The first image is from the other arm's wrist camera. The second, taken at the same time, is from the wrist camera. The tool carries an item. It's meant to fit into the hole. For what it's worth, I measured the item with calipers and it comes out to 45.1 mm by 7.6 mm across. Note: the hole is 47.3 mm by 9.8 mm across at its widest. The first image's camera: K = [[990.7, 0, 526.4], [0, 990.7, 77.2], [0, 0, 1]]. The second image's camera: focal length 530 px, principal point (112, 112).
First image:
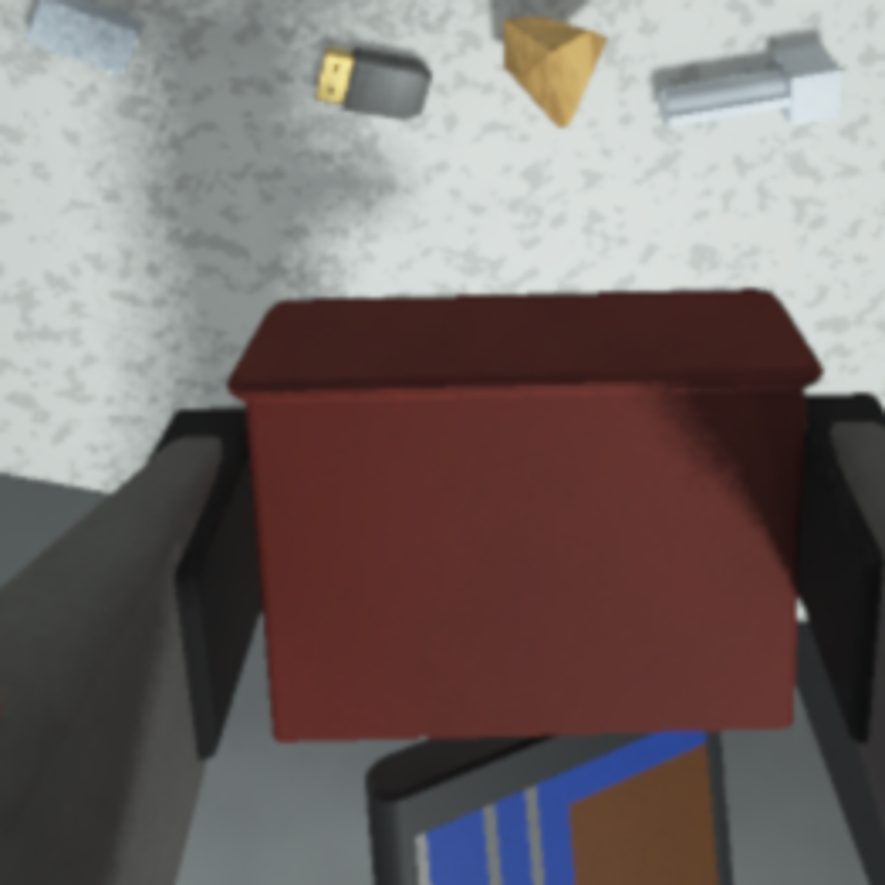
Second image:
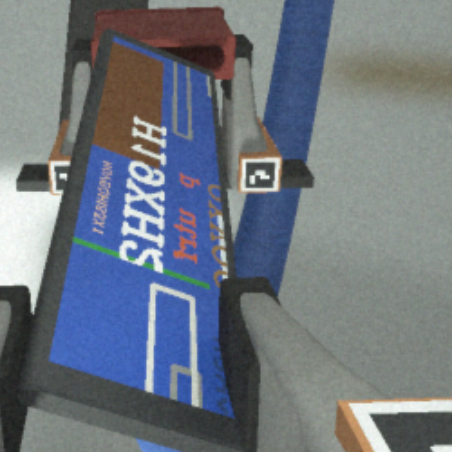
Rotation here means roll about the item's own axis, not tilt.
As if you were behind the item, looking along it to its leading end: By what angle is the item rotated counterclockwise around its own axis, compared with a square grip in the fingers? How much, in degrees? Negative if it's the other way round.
-25
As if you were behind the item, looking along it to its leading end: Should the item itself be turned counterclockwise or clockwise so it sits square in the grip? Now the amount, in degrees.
25° counterclockwise
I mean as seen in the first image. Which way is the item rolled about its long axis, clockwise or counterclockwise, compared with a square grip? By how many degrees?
25° counterclockwise
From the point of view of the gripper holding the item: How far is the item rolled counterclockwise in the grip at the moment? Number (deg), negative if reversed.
-25
